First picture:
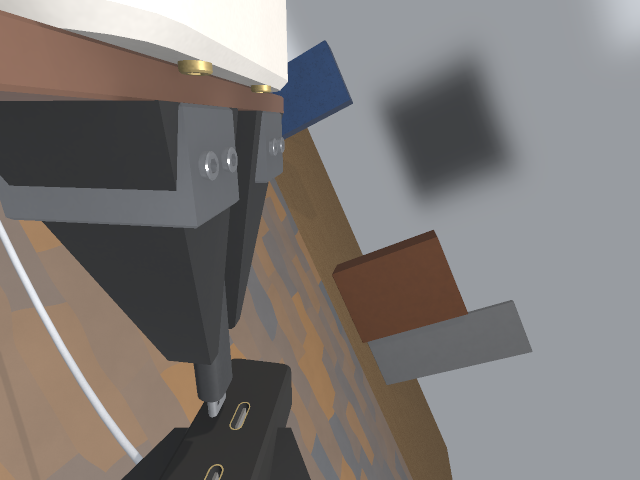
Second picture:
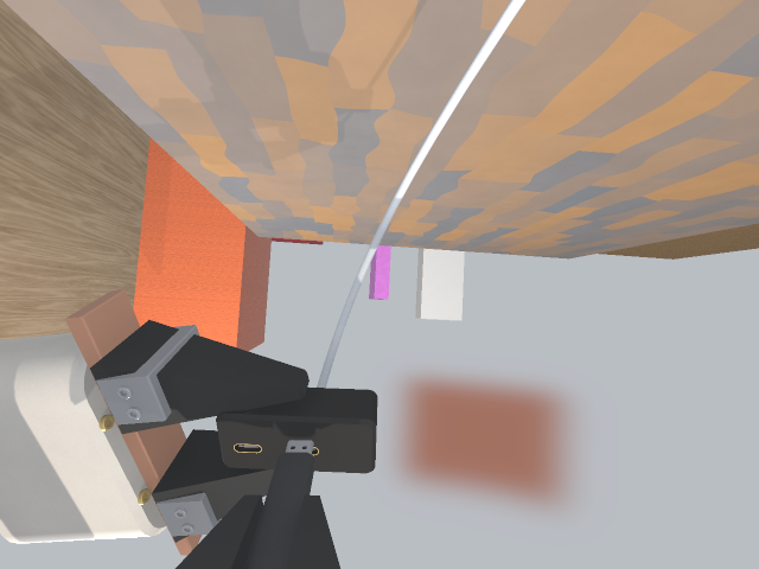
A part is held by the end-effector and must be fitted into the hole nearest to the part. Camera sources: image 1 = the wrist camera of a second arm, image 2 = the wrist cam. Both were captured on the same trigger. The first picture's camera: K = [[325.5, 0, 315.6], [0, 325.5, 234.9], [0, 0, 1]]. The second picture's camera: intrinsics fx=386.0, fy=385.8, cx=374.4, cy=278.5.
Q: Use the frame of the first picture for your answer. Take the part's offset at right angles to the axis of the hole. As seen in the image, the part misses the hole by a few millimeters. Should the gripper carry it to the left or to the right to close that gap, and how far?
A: To the right, 5.9 mm
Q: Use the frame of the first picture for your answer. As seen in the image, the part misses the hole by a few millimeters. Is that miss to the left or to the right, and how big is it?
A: To the left, 5.9 mm
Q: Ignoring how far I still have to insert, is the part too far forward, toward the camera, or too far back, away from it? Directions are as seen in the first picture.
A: It's too far back.
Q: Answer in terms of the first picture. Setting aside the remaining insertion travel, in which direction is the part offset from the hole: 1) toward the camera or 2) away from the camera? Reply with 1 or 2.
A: 2
